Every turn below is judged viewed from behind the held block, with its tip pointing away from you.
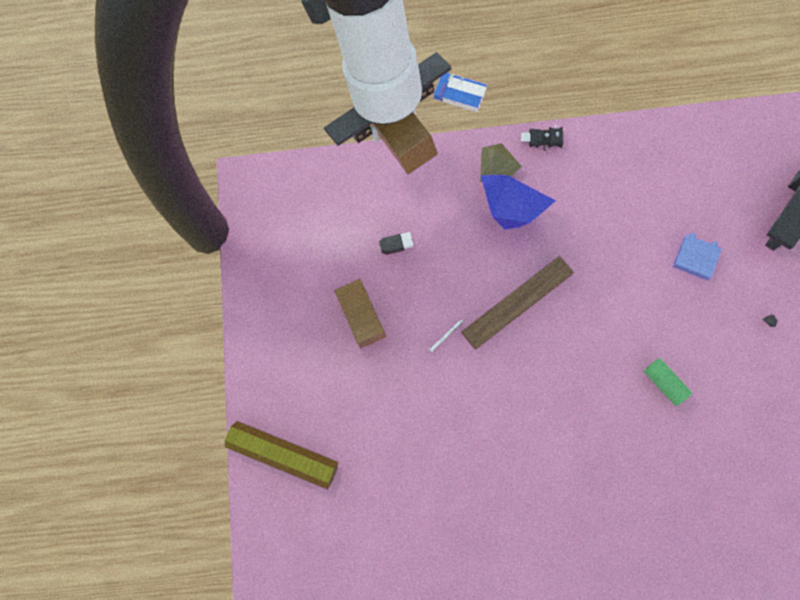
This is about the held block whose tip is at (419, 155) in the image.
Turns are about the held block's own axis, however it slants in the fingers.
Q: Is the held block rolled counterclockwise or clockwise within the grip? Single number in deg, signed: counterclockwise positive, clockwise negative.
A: -7.0
